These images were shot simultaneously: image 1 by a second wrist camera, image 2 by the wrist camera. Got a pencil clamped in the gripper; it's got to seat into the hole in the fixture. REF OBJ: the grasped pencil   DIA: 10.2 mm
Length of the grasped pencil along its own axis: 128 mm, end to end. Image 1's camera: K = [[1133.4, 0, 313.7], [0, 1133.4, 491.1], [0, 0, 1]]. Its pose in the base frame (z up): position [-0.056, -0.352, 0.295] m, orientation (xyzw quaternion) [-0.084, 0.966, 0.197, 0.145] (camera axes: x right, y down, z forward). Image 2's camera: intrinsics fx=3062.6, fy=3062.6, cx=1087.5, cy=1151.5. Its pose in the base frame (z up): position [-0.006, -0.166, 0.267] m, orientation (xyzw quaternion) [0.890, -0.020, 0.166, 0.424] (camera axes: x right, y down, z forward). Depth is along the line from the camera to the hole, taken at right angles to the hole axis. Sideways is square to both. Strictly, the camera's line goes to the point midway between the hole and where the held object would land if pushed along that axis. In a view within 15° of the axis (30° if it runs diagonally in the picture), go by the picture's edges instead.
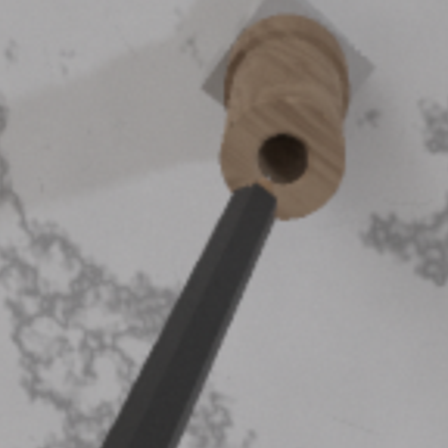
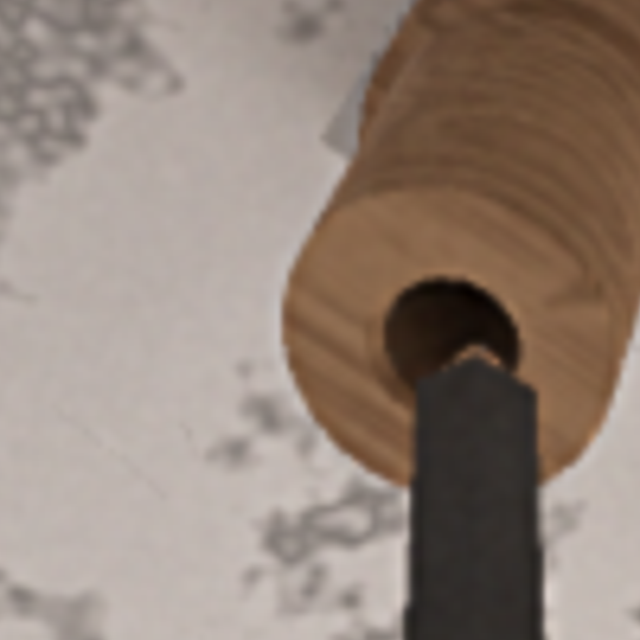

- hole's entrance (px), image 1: [282, 161]
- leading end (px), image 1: [267, 178]
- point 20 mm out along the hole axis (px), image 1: [280, 198]
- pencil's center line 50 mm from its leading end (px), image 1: [213, 291]
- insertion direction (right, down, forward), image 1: [0.00, -0.60, 0.80]
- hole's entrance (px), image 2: [449, 348]
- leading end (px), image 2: [476, 351]
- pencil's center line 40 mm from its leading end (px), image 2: [474, 564]
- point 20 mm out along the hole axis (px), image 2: [405, 453]
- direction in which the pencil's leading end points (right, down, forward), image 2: [-0.16, -0.57, 0.80]
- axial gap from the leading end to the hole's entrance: 5 mm
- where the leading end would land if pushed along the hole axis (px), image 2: [485, 328]
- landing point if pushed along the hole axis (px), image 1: [268, 169]
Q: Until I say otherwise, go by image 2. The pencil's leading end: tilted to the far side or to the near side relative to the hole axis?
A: far side
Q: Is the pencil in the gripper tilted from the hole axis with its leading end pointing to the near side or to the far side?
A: far side
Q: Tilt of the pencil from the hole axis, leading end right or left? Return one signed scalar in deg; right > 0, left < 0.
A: -7
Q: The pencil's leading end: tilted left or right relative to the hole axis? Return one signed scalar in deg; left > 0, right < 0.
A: 7
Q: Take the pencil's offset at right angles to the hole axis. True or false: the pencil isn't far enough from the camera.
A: True
